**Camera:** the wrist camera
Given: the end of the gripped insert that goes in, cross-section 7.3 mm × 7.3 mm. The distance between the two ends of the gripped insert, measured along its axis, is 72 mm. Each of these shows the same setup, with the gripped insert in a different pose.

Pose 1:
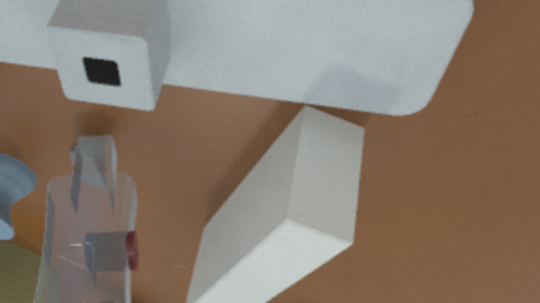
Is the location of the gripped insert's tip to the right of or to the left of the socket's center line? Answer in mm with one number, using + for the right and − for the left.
4.9
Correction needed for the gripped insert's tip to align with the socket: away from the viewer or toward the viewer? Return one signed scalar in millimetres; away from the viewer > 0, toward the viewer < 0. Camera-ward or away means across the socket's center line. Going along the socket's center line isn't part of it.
-1.3
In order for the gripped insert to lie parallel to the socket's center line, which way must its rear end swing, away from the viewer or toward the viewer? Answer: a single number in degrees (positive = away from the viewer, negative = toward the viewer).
13.2
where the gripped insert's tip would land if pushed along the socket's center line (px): [121, 84]
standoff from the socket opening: 17.8 mm

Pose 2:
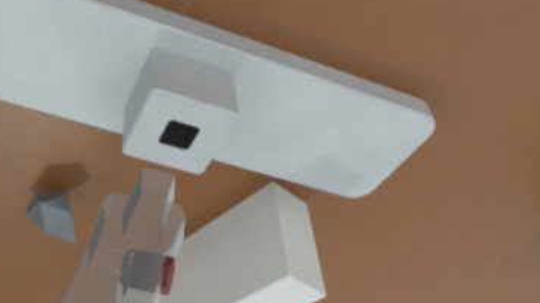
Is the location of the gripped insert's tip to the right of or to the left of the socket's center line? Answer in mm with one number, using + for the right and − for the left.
-4.9
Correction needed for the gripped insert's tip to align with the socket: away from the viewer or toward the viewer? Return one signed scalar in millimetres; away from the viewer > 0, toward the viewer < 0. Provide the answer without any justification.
2.2
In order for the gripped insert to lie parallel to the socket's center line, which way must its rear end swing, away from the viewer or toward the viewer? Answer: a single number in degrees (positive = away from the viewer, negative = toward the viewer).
11.5
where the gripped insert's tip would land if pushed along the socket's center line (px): [158, 129]
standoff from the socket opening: 17.2 mm

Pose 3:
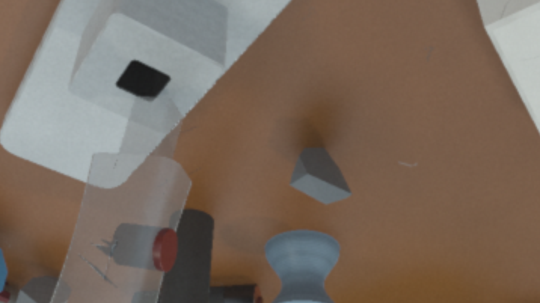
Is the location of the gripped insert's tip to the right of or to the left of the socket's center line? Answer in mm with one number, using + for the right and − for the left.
3.7
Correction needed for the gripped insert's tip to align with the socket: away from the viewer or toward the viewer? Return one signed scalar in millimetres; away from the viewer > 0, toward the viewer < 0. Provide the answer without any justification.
-1.7
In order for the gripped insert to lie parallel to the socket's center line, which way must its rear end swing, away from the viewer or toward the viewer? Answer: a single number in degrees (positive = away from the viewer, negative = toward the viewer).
-13.8
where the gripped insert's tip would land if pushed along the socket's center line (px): [161, 91]
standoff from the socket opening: 4.0 mm

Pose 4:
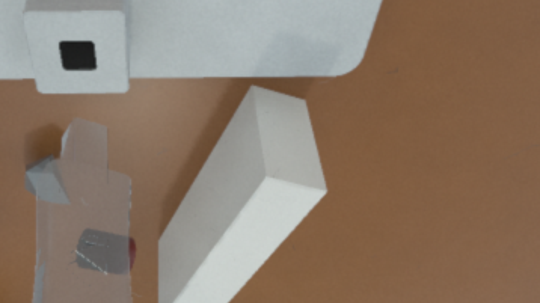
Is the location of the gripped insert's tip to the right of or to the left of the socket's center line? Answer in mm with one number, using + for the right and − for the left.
3.4
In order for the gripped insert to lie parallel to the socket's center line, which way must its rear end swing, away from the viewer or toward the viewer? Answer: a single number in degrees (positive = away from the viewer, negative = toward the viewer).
-5.4
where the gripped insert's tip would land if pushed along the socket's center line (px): [93, 56]
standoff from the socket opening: 24.7 mm

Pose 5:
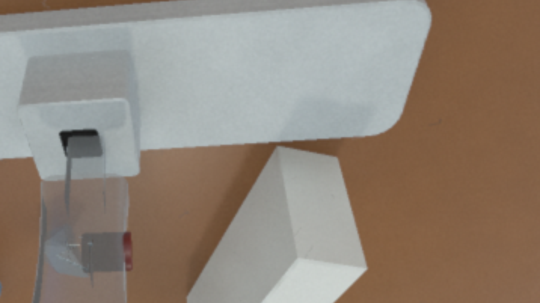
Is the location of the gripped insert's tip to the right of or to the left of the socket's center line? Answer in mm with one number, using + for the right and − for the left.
1.4
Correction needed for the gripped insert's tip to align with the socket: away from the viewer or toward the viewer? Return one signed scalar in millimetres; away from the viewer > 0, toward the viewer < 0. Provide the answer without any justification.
-0.8
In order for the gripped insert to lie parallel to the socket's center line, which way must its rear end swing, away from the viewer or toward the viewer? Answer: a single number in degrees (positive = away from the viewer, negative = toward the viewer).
0.5
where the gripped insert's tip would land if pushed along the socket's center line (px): [87, 147]
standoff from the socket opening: 0.3 mm

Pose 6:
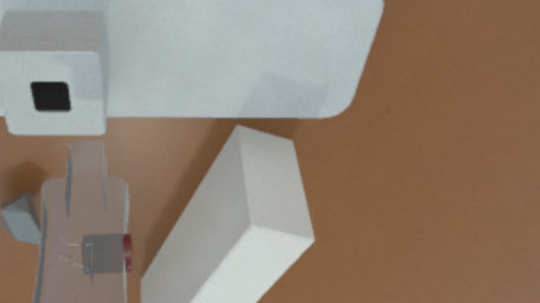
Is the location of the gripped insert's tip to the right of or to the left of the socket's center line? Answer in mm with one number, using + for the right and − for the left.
9.3
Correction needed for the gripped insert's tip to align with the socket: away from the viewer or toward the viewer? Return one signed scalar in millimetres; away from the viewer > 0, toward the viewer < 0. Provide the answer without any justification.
-4.2
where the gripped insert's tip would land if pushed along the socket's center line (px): [91, 119]
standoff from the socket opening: 10.6 mm
